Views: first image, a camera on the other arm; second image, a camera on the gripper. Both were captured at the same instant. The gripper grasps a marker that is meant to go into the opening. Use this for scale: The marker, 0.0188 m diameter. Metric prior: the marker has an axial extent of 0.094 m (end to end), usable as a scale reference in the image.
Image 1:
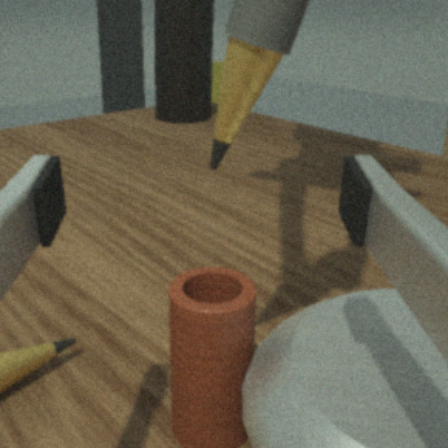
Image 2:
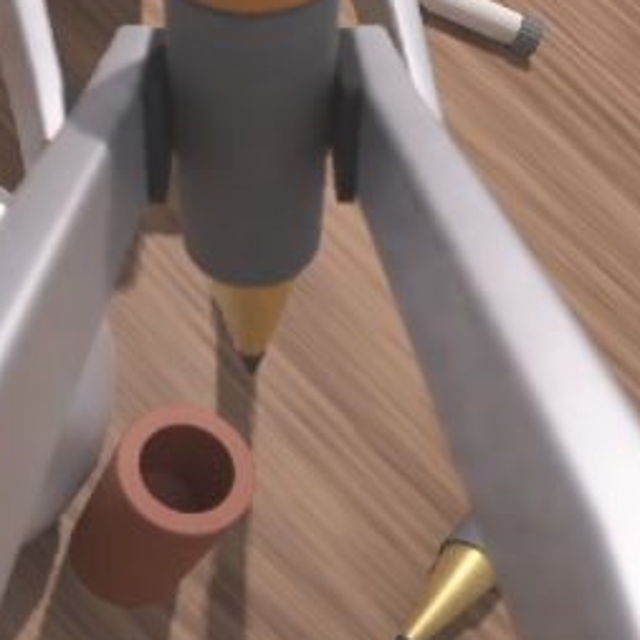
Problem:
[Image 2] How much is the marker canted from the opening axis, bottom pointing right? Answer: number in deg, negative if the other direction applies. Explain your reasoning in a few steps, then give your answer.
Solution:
Bottom at [251, 369]
50 mm back along its center line: [251, 175]
If it were straight, that would be at [372, 187]
The difference has a component of 116.1 px left
At about 7.51 px/mm, that's 116.1 / 7.51 = 15.5 mm
Its back end leans asin(15.5 / 50) = 18° that way, so its bottom points right
Answer: +18
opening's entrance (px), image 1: [212, 287]
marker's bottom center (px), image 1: [212, 168]
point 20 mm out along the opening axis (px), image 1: [212, 230]
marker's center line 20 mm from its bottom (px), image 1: [234, 105]
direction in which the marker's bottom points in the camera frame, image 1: [-0.31, 0.89, 0.34]
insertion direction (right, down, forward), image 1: [0.00, 0.95, 0.31]
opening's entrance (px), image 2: [187, 468]
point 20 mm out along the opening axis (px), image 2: [216, 426]
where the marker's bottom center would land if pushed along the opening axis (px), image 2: [187, 463]
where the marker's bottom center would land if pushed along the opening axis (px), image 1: [212, 289]
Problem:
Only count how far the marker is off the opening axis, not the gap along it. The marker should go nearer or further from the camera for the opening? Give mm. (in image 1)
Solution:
Further, 1.1 mm.
